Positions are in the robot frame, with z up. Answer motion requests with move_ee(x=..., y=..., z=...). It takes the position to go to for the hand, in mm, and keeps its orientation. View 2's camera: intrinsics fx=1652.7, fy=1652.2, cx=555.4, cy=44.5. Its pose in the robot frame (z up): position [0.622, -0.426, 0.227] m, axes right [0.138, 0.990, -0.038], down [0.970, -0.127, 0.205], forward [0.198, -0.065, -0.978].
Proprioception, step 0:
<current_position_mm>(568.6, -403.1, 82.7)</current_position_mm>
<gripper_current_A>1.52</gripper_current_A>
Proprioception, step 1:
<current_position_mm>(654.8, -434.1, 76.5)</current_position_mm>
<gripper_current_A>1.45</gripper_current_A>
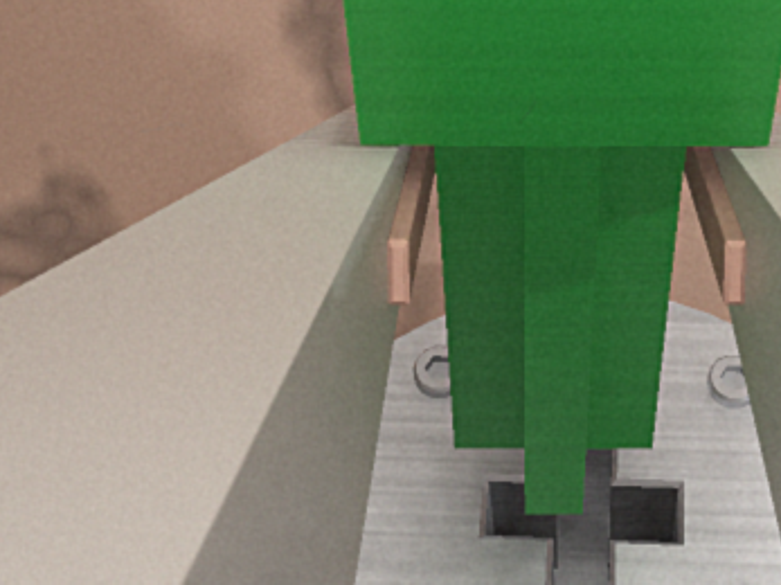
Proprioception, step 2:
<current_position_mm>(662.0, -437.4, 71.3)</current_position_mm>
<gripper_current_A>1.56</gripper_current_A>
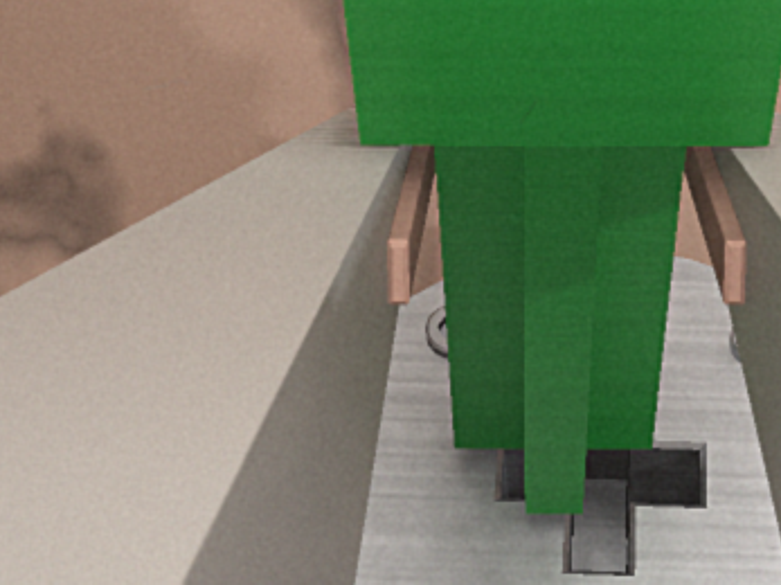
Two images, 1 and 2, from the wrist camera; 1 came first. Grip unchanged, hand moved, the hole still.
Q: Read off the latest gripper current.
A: 1.56 A
